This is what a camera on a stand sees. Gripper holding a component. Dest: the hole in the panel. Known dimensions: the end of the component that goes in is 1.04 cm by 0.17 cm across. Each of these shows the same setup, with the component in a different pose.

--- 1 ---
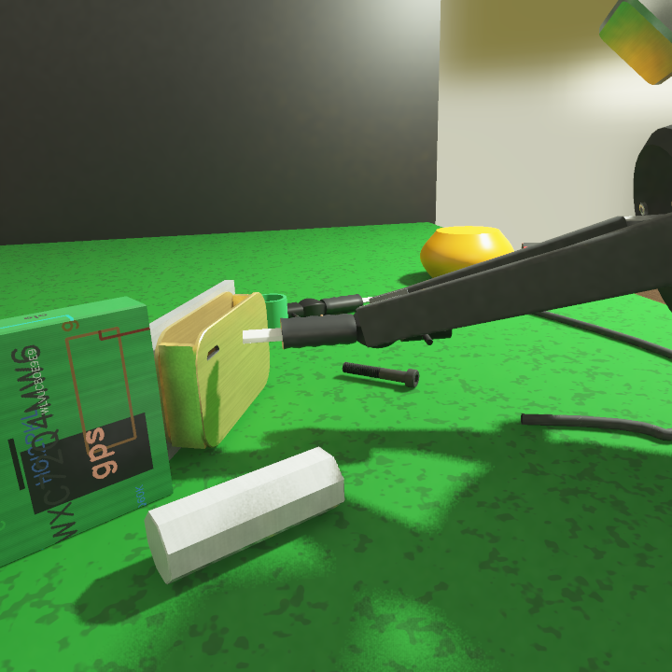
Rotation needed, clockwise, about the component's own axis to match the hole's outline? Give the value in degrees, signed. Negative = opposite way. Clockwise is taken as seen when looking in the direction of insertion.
6
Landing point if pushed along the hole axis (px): (218,335)
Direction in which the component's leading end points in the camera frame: [-0.99, 0.07, -0.13]

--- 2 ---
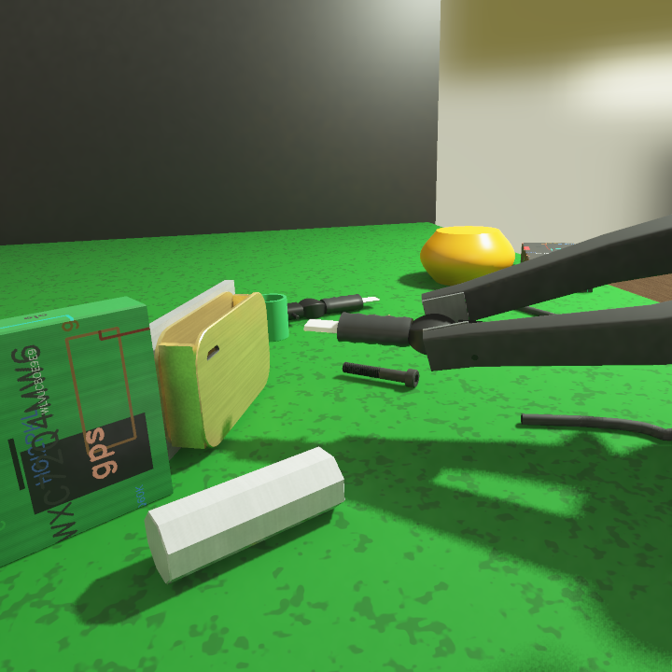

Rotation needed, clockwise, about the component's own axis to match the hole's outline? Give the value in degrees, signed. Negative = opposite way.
5
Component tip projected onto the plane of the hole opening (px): (239,322)
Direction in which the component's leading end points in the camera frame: [-0.96, -0.08, 0.25]

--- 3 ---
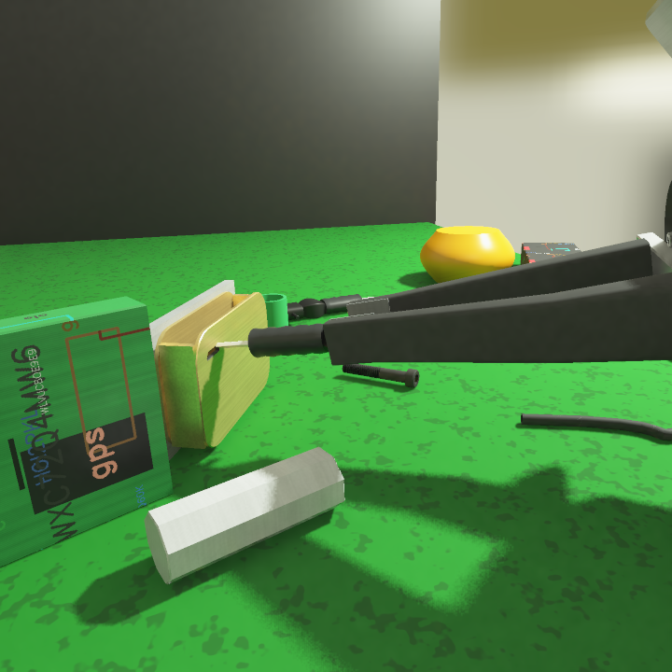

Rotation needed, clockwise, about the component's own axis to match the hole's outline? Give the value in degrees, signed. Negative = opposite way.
-22
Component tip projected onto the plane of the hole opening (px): (220,345)
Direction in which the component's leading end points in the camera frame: [-0.96, 0.07, 0.26]

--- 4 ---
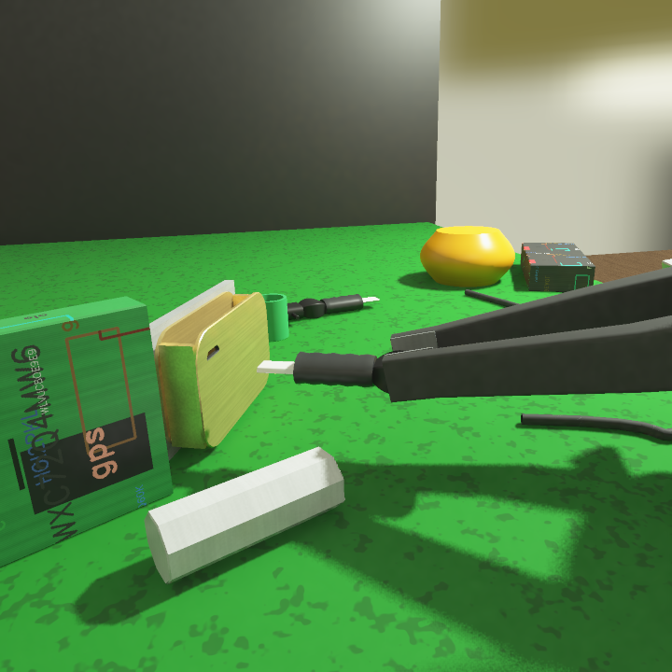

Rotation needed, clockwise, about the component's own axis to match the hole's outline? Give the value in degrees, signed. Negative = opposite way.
-2
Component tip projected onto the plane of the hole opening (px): (214,363)
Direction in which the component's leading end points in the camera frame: [-0.98, -0.03, 0.20]

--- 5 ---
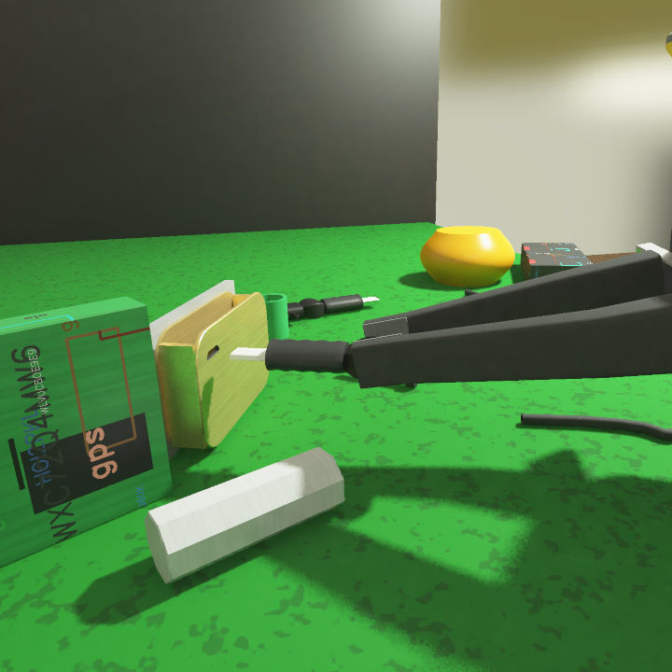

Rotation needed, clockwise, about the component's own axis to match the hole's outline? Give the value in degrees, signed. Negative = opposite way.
0
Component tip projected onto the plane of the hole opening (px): (213,352)
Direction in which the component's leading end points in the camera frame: [-0.98, -0.03, 0.20]

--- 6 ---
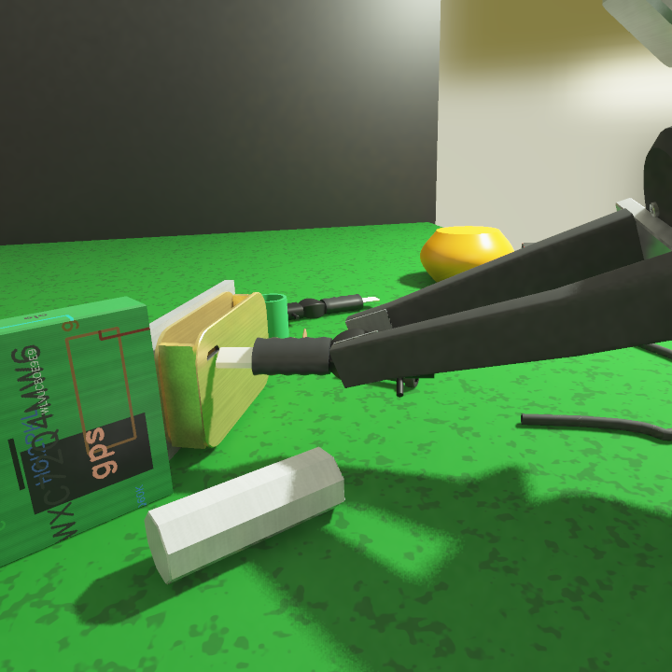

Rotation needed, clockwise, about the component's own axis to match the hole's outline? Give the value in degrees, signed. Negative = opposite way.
28
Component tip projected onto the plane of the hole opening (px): (213,356)
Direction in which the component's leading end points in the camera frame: [-0.99, 0.01, 0.14]

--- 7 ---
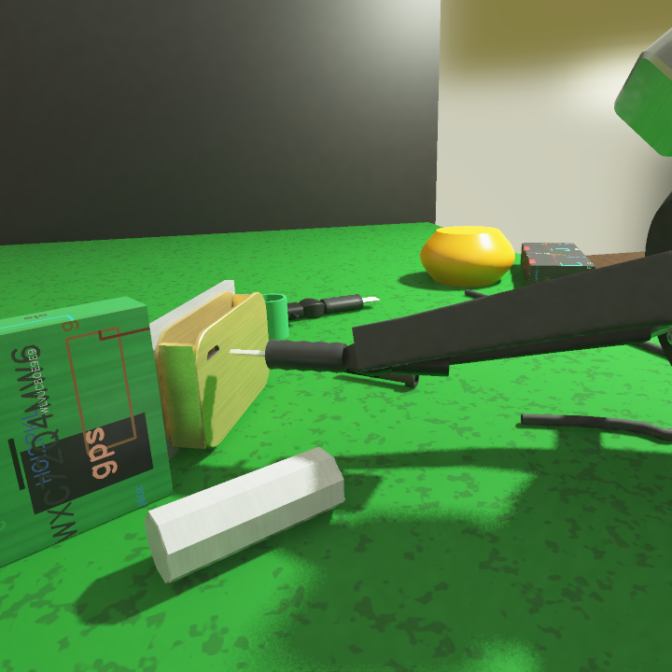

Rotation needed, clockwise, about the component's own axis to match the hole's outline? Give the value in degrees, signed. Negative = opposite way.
-26
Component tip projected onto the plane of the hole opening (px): (215,351)
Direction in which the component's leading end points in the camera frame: [-0.98, -0.04, 0.18]

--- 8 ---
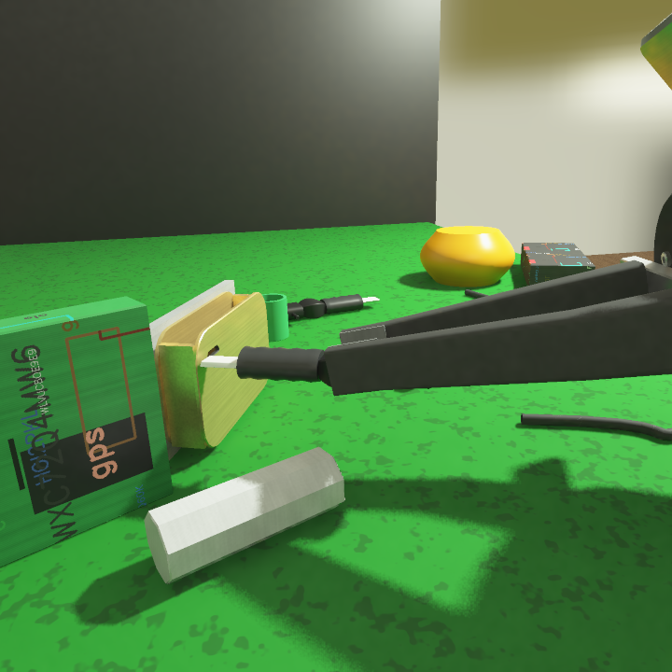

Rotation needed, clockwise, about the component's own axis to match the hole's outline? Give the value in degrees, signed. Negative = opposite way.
-5
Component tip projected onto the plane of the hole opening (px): (202,360)
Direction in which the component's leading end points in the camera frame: [-0.98, -0.03, 0.20]
